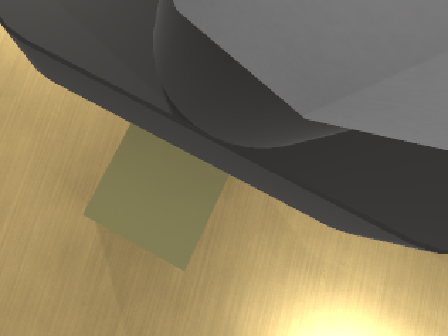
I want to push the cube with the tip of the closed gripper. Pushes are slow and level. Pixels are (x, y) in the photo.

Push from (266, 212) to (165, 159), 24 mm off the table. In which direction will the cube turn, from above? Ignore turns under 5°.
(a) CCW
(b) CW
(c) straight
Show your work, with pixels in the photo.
In the photo, it goes mostly left.
The center of mass is at (155, 189).
The push's line passes above the center of mass.
Pushing left, above the center of mass, turns it counterclockwise.
Answer: a
